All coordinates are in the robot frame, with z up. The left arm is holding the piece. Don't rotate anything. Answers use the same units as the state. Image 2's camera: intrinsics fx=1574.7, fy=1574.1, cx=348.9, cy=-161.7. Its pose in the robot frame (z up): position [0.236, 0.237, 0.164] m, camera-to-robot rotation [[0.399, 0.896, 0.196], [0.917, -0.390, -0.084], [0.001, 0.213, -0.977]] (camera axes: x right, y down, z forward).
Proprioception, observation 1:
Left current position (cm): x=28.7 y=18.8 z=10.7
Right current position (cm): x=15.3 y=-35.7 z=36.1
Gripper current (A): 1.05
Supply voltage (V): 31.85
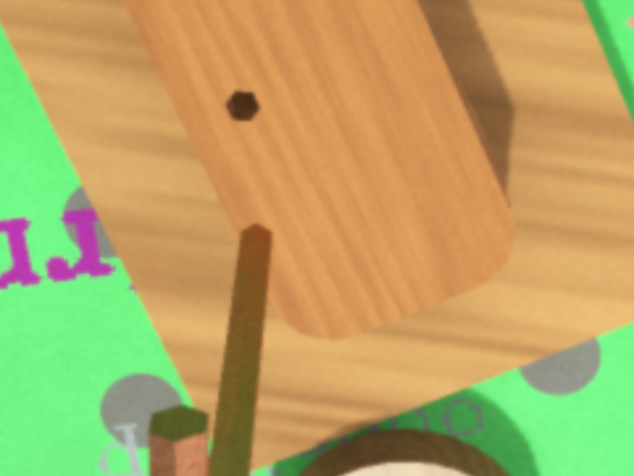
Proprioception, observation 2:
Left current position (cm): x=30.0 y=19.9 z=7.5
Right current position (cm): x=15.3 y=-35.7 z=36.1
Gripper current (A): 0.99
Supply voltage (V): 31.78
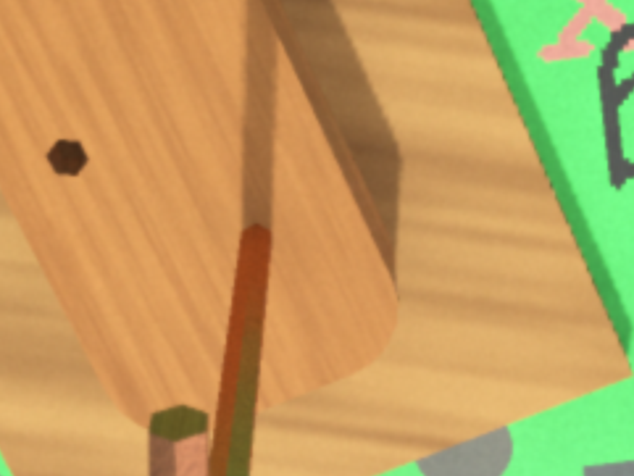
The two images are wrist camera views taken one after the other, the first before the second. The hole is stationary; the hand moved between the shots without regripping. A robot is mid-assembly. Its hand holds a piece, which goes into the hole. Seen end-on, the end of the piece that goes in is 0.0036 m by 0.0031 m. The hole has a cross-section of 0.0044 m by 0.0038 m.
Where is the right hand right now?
x=15.3 y=-35.7 z=36.1
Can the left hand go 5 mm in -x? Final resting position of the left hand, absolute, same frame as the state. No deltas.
x=29.5 y=19.9 z=7.5
